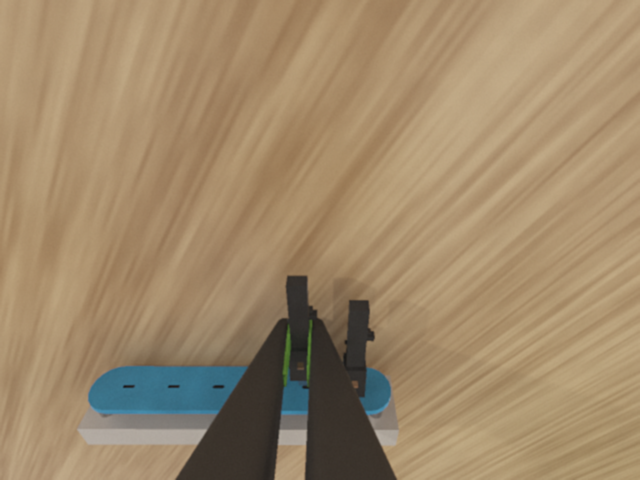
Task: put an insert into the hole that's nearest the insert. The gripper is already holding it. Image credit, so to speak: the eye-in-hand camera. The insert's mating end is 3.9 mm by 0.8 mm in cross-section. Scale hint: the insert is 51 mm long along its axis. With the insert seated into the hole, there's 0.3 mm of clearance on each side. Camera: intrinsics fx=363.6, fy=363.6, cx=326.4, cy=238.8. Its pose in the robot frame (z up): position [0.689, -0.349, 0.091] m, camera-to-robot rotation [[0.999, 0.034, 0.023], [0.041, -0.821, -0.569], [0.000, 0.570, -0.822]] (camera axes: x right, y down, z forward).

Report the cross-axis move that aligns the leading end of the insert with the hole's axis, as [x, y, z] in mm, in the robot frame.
[1.8, 0.1, 0.2]
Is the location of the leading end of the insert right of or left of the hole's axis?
left
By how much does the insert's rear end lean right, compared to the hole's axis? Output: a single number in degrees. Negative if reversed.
-0.4
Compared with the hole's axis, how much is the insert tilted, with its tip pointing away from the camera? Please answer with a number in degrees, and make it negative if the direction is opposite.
-0.1
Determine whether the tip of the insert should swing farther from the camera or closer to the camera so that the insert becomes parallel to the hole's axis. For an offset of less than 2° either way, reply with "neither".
neither
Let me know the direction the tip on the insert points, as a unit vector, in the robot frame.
[0.04, -1.00, 0.00]
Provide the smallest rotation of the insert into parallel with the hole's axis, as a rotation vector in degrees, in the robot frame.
[0, 0, 0]
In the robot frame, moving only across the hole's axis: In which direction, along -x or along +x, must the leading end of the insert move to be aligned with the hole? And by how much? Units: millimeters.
+x, 1.8 mm
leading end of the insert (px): (303, 384)
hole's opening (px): (308, 387)
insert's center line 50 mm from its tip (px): (296, 283)
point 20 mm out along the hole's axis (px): (306, 352)
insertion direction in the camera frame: [-0.01, 0.82, 0.57]
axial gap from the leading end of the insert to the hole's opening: 1.2 mm
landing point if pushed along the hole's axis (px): (303, 386)
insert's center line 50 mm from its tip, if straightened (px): (298, 283)
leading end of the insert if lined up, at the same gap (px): (308, 385)
